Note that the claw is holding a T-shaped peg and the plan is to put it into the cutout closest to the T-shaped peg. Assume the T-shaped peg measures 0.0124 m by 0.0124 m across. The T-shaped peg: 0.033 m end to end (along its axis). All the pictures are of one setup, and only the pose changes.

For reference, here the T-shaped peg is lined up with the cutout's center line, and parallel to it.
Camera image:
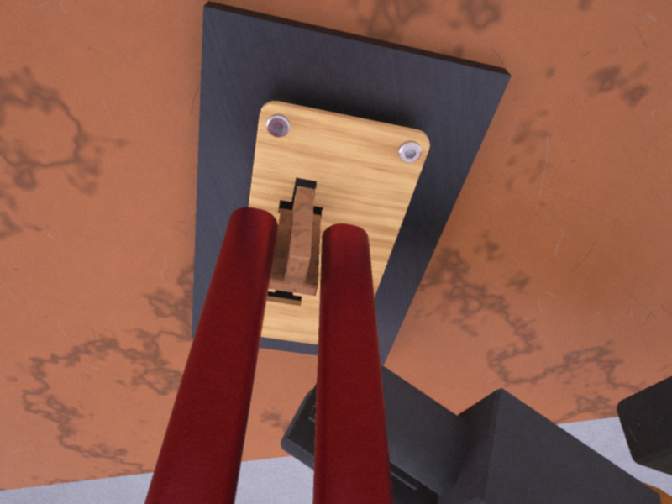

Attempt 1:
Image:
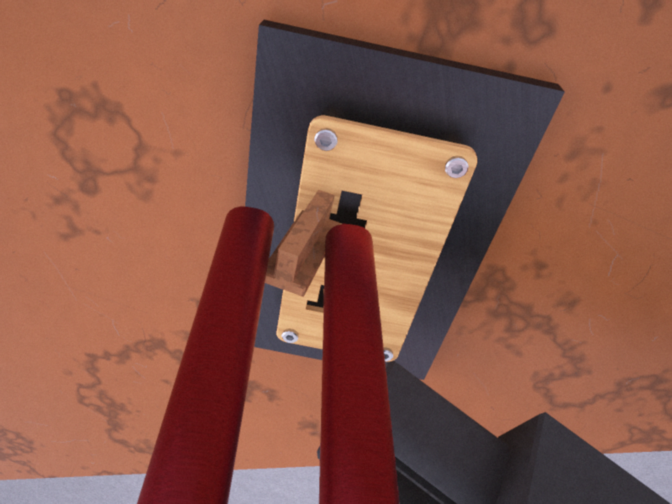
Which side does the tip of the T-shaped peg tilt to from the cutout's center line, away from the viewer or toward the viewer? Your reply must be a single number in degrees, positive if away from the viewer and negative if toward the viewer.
1

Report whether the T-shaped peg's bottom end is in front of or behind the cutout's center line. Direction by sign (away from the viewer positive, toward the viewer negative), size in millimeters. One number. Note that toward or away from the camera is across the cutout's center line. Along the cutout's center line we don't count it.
-1.7

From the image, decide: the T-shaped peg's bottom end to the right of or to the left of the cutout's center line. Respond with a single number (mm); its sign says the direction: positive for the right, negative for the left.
-7.6

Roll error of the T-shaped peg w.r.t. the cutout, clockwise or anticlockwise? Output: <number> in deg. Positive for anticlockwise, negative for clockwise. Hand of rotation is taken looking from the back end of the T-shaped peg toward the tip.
-2
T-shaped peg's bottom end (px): [323, 208]
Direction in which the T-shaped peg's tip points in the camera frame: [0.28, -0.56, 0.78]
